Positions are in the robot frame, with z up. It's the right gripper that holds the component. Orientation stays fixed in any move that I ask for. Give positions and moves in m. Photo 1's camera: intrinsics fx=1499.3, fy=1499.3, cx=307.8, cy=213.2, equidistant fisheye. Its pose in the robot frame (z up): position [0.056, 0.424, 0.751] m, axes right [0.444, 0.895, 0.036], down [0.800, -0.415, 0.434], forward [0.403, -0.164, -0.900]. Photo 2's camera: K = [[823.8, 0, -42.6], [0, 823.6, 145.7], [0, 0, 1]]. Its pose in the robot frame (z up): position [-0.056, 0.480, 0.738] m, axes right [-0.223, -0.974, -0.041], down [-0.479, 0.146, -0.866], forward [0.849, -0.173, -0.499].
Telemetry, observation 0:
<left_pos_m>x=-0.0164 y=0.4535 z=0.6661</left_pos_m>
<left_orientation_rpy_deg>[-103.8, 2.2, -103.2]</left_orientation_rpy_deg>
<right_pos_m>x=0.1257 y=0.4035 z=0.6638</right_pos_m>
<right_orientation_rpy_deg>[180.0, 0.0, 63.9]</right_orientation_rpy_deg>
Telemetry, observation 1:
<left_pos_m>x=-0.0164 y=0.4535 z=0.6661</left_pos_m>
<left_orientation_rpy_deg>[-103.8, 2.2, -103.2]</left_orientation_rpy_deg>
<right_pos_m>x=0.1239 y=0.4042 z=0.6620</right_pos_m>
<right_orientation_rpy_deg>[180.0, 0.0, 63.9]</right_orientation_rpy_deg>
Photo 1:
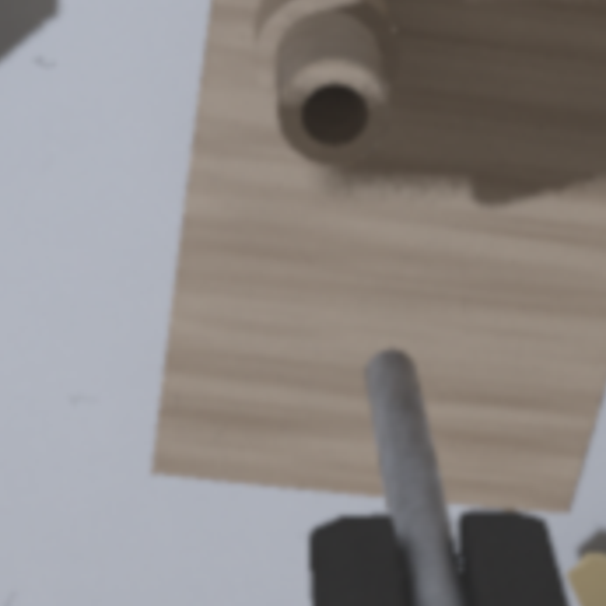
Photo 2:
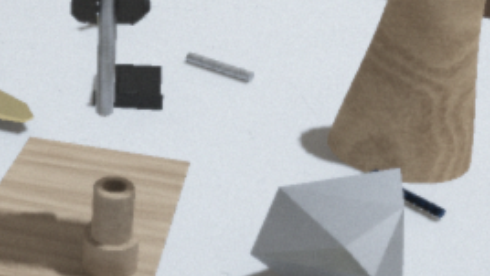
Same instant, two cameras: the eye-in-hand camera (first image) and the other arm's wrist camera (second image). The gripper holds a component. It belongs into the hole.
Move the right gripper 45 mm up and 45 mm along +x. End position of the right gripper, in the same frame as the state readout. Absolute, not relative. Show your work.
Now at x=0.1239 y=0.4042 z=0.6620
Move by x=0.0450 y=0.0000 z=0.0450
x: 0.1239 + 0.0450 = 0.1689
y: 0.4042 + 0.0000 = 0.4042
z: 0.6620 + 0.0450 = 0.7070
Final answer: x=0.1689 y=0.4042 z=0.7070
